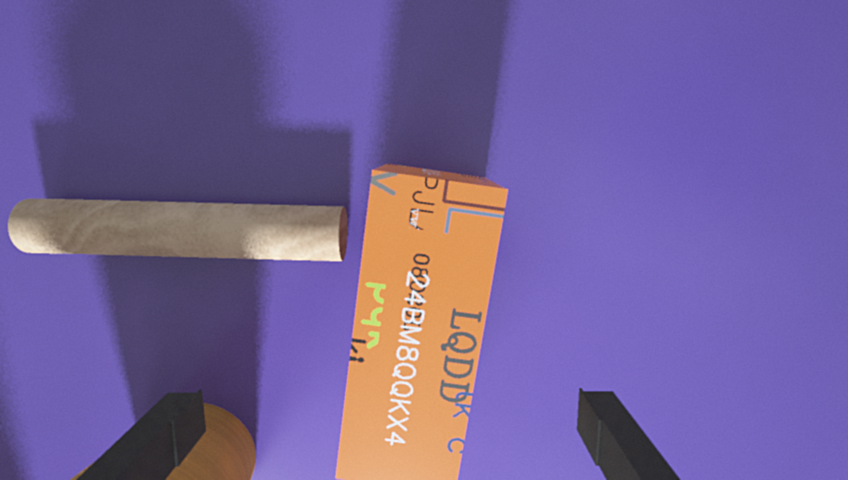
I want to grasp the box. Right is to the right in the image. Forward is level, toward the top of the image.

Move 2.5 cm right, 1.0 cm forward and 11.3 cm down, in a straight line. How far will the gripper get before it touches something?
About 9.0 cm

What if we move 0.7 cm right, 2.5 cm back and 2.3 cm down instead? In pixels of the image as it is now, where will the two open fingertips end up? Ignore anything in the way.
(265, 441) and (572, 440)

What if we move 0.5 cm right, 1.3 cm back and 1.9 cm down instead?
(251, 416) and (571, 415)

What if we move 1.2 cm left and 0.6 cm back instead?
(162, 430) and (532, 429)

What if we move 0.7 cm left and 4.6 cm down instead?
(242, 341) and (517, 340)

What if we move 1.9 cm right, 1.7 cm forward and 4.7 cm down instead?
(312, 296) and (591, 295)

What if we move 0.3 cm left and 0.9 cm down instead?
(208, 392) and (556, 391)

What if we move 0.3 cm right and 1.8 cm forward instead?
(210, 345) and (594, 344)
